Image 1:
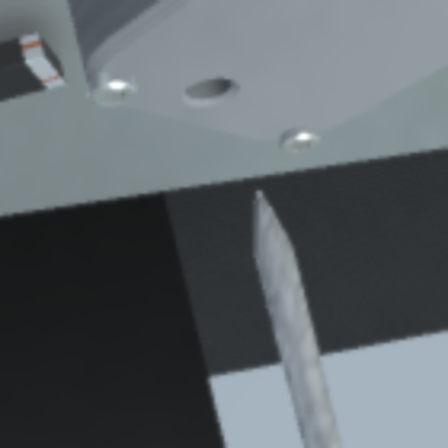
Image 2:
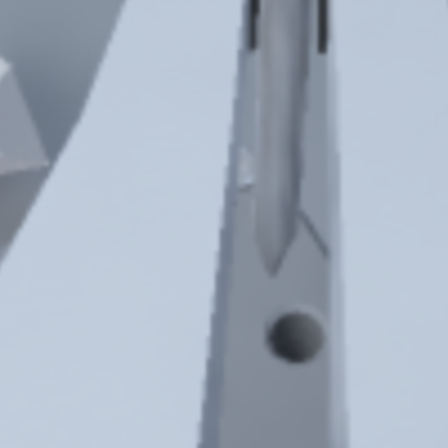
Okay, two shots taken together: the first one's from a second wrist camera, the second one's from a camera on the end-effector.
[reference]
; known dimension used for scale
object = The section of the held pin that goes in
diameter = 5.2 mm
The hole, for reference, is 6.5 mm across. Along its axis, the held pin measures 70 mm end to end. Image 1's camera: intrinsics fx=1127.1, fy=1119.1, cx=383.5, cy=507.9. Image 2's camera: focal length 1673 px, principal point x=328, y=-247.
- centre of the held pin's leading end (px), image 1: x=258, y=191
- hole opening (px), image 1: x=210, y=93
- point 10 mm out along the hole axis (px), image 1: x=227, y=162
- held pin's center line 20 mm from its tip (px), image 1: x=295, y=337
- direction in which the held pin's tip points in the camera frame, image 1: [-0.24, -0.97, -0.10]
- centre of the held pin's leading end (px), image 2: x=271, y=274
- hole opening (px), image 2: x=297, y=334
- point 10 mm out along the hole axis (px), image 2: x=299, y=290
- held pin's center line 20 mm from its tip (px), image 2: x=278, y=150
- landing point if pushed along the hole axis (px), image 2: x=269, y=344
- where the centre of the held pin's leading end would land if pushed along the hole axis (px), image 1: x=230, y=82
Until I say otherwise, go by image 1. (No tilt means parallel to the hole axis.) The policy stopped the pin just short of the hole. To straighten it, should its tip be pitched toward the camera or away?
Its tip should be pitched away from the camera.
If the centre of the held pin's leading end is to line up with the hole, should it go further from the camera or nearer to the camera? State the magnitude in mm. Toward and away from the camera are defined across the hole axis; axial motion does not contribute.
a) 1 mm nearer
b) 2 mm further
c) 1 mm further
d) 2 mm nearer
b
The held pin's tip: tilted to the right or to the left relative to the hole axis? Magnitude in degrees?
0 degrees
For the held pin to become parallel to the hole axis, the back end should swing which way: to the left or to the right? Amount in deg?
0 degrees
